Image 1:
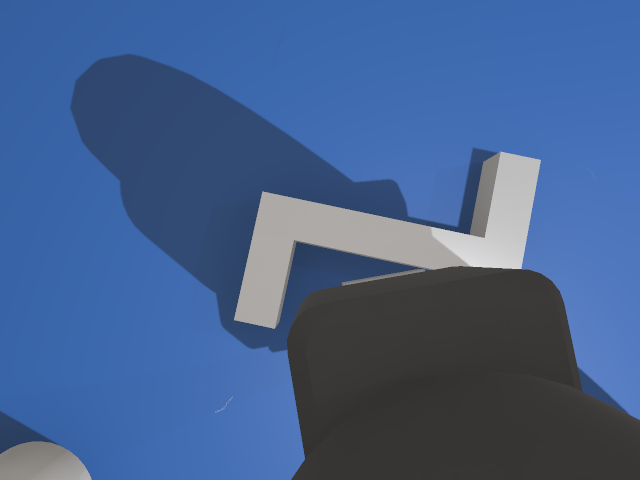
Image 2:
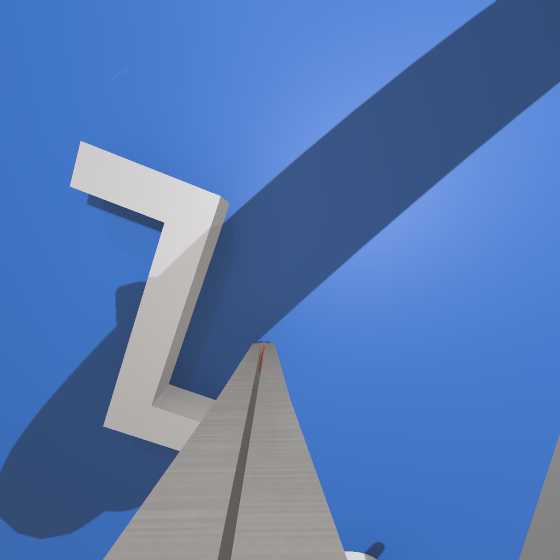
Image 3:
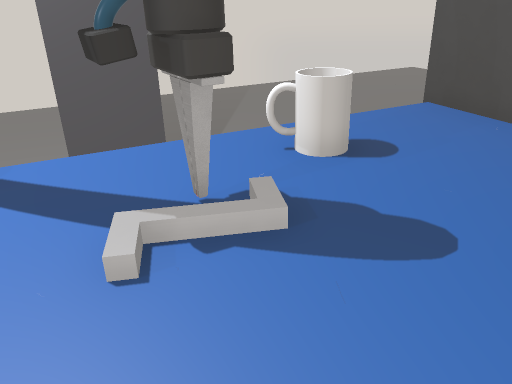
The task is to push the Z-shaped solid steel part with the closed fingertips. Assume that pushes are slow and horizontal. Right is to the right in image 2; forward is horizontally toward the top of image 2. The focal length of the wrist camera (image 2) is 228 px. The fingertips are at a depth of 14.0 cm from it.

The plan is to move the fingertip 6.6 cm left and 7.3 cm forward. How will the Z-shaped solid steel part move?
It slides, and turns counterclockwise by about 25° (seen from above).
